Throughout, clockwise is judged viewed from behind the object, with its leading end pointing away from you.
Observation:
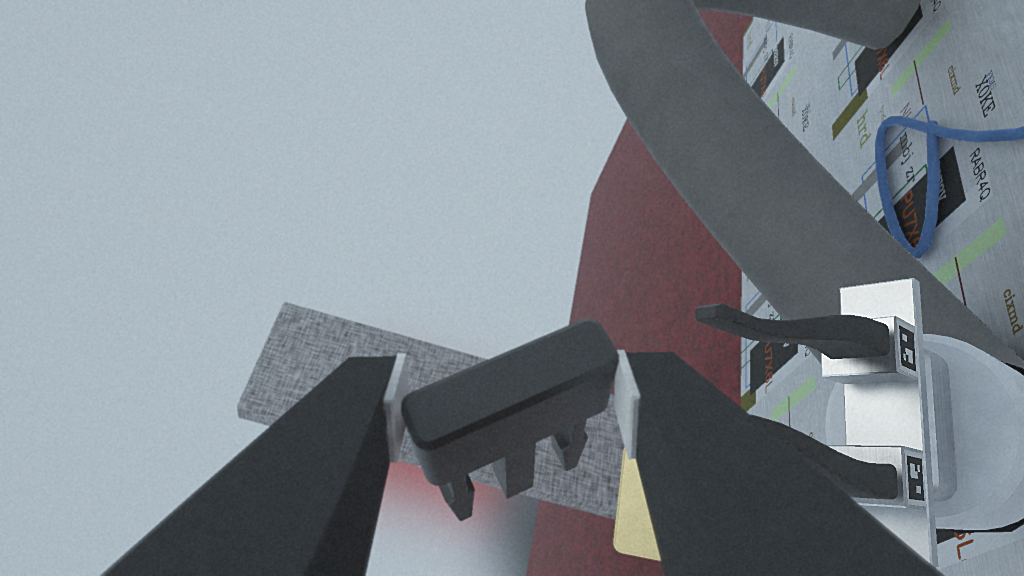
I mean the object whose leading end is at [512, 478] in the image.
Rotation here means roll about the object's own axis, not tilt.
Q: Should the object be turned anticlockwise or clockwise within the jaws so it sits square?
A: clockwise

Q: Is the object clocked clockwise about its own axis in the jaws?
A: no
